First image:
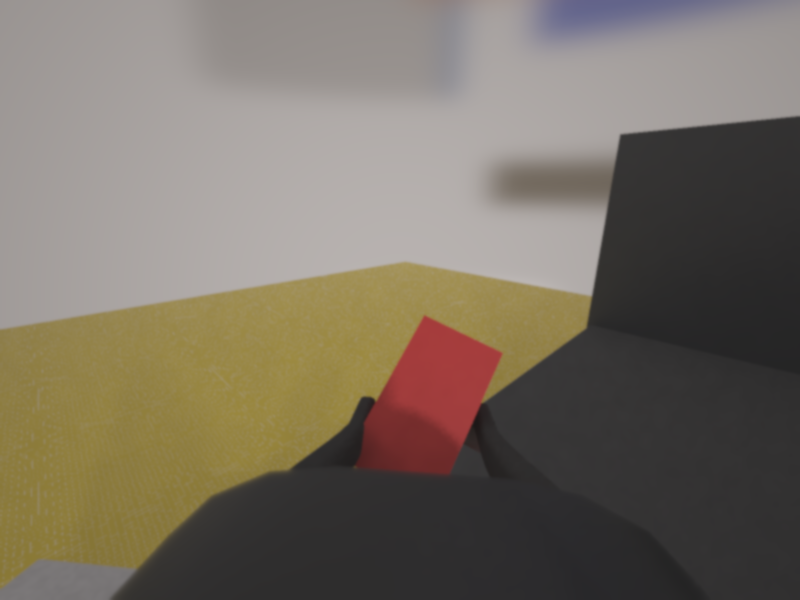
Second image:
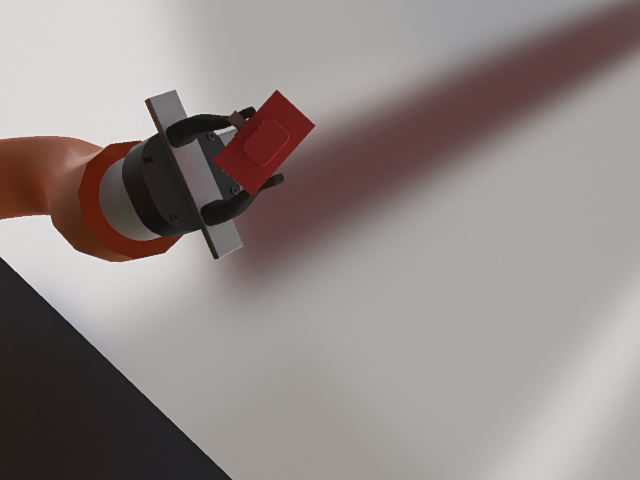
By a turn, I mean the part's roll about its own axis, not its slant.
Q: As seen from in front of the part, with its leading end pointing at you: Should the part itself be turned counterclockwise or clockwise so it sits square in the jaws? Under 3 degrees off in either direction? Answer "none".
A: Clockwise
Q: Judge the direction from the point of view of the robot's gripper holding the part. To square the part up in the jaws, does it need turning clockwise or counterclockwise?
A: Counterclockwise
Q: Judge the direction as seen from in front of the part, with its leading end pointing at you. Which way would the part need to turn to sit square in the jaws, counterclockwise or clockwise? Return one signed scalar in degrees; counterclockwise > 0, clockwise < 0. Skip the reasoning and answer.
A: -25
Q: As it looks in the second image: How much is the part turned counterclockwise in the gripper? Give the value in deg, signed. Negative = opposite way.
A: +25
